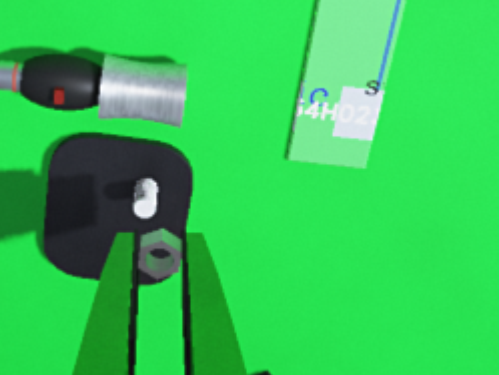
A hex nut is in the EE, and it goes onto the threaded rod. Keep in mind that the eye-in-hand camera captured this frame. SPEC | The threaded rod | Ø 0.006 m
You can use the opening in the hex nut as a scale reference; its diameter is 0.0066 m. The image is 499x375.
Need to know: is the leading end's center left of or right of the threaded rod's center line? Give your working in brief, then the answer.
Leading end at [160, 247], threaded rod at [144, 208]
Gap along the axis ≈ 19.2 mm
Pushed straight on, it lands at [162, 202]
Its miss has a component of 18.1 px right
Scale that way ≈ 3.83 px/mm
Offset = 18.1 / 3.83 = 4.7 mm
So: Right
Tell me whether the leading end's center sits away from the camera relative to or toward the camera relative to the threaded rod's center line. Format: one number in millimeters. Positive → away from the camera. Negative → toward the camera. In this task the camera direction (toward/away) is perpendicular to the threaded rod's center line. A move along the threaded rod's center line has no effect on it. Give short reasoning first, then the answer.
Leading end at [160, 247], threaded rod at [144, 208]
Gap along the axis ≈ 19.2 mm
Pushed straight on, it lands at [162, 202]
Its miss has a component of 7.5 px toward the camera
Scale that way ≈ 3.26 px/mm
Offset = 7.5 / 3.26 = 2.3 mm
So: -2.3
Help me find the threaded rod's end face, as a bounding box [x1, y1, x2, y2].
[133, 199, 155, 218]
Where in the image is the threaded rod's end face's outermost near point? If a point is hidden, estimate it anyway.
[145, 199]
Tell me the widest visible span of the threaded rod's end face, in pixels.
22
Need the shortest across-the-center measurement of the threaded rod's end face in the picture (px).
18
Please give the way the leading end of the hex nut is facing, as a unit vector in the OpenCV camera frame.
[0.07, -0.40, 0.92]
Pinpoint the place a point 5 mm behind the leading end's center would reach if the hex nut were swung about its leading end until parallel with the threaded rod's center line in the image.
[159, 260]
